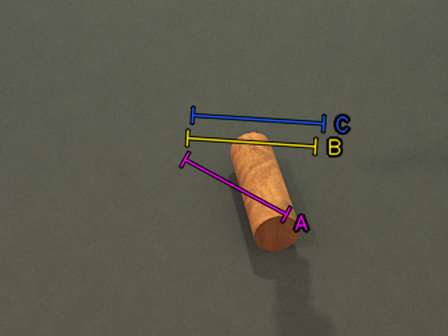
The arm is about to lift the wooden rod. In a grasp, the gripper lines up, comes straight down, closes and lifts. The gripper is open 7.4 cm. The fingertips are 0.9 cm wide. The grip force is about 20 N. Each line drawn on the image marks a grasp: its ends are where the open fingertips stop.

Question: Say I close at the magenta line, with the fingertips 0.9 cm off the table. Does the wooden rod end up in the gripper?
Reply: No
